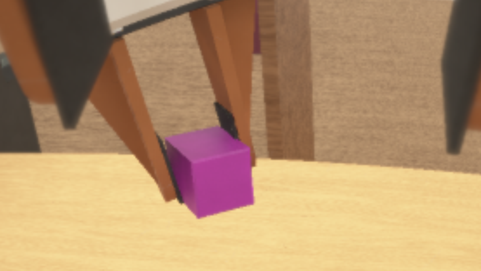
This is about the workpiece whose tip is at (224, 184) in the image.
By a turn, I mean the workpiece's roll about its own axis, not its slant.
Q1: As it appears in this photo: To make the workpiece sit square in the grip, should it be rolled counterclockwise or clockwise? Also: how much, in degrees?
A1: 11° counterclockwise

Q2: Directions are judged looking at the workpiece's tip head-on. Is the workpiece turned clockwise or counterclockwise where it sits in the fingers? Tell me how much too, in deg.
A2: 11° clockwise

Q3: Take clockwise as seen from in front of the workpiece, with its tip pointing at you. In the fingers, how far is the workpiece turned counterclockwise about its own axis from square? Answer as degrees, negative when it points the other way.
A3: -11

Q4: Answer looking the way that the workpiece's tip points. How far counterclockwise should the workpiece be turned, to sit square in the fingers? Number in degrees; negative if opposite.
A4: -11
